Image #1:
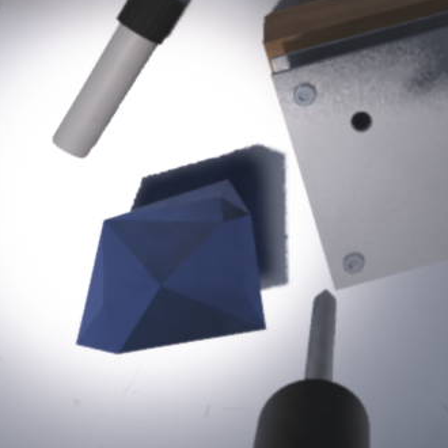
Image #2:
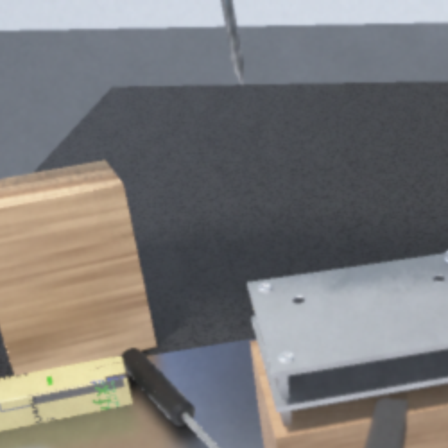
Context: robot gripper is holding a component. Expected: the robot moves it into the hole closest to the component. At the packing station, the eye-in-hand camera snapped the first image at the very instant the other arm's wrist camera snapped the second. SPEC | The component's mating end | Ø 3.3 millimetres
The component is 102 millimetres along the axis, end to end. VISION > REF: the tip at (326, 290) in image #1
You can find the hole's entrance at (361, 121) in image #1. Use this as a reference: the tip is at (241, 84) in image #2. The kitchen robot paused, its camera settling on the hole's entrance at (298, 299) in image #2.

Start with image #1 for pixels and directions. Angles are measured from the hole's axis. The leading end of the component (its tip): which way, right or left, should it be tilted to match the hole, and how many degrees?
Left, 4°
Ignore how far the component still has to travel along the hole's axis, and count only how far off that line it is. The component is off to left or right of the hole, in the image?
Left
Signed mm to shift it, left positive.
-11.2 mm
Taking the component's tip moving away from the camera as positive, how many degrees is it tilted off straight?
4°
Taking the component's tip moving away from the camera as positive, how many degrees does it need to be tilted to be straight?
-4°
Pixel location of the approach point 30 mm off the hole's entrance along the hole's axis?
(373, 166)
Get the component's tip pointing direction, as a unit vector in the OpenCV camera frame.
[-0.08, -0.26, 0.96]
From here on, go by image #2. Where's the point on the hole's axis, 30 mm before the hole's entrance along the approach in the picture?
(292, 223)
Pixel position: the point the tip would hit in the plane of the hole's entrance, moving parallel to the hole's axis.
(265, 304)
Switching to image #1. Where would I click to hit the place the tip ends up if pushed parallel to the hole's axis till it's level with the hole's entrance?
(309, 134)
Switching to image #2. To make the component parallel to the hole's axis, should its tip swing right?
No
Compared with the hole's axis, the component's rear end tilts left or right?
Left
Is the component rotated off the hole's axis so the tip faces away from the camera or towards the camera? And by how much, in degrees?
4° towards
